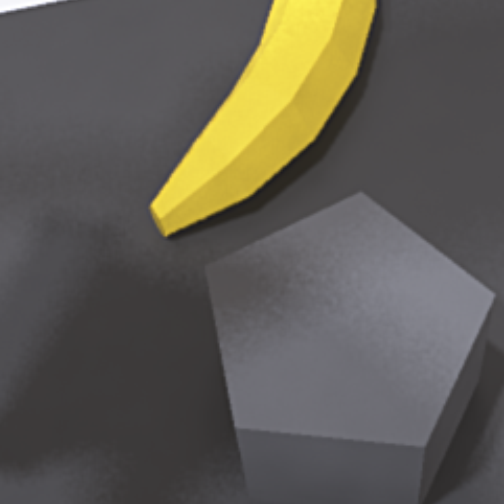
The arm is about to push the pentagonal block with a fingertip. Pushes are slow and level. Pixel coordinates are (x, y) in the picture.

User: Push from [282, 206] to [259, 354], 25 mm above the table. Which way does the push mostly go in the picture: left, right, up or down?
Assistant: down

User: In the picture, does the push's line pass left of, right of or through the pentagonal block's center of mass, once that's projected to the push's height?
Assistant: Left of it

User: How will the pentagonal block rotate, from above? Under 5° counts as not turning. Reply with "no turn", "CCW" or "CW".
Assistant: CCW
